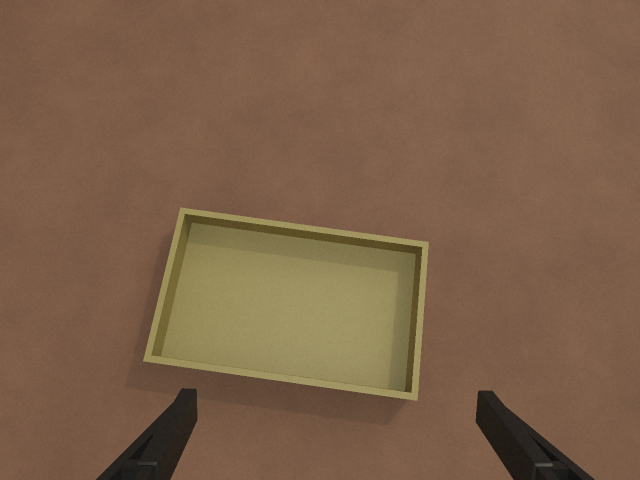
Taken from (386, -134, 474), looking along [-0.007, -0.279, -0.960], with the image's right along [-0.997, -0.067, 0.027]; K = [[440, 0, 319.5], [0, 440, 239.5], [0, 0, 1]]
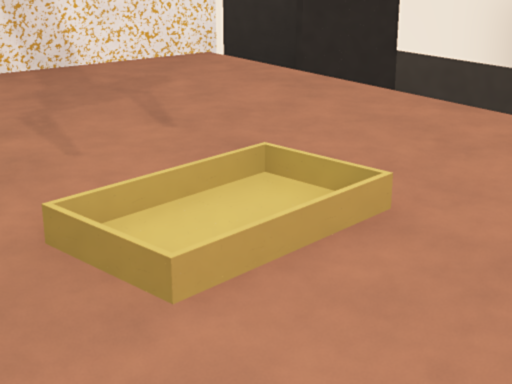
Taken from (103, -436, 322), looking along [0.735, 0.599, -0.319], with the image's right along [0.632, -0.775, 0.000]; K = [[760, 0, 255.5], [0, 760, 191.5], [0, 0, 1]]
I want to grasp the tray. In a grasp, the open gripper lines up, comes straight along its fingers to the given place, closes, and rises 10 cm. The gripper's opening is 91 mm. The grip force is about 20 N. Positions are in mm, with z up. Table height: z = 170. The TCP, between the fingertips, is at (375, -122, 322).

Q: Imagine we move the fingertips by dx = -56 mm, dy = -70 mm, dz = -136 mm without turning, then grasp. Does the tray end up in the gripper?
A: Yes.

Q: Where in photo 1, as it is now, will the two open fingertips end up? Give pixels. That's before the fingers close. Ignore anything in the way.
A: (346, 281) and (481, 283)

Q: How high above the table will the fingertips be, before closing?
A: 16 mm

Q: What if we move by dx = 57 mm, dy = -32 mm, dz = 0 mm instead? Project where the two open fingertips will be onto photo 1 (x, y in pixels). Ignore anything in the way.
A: (45, 292) and (310, 296)

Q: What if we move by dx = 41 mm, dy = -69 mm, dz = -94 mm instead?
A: (183, 258) and (342, 260)
